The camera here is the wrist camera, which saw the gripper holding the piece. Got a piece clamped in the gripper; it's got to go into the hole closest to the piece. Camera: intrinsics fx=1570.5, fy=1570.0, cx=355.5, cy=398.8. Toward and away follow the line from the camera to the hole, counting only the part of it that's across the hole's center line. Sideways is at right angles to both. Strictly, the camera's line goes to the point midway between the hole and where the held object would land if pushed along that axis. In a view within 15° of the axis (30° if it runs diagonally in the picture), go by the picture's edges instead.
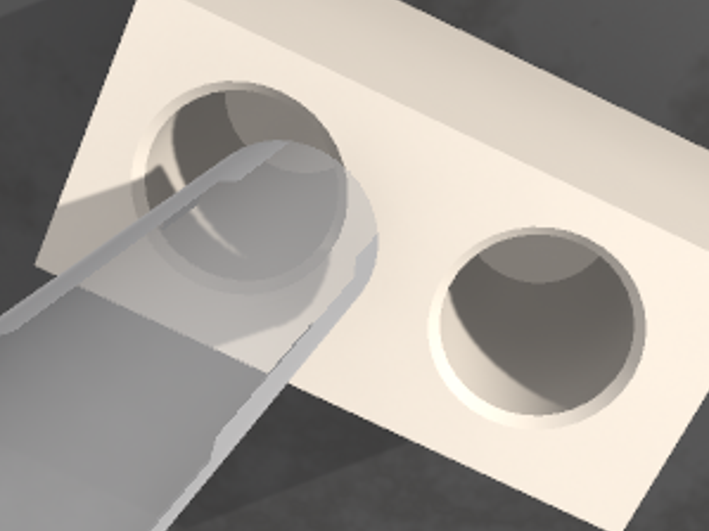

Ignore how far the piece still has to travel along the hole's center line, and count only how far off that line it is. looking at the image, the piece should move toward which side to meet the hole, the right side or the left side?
the left side
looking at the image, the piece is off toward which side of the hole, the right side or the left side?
the right side
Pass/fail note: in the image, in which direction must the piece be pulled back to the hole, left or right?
Left
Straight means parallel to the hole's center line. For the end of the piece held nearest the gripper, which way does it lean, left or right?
left
